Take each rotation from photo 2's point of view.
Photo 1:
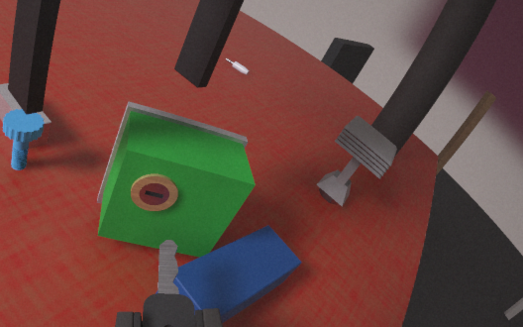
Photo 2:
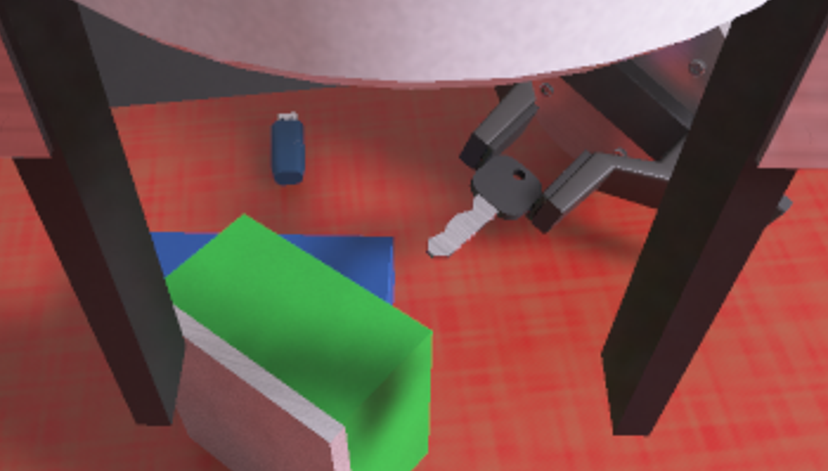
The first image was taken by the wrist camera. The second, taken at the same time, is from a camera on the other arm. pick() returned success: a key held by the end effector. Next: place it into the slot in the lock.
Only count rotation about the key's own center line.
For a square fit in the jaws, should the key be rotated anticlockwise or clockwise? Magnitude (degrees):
clockwise, 5 degrees

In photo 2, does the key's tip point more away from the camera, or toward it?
toward
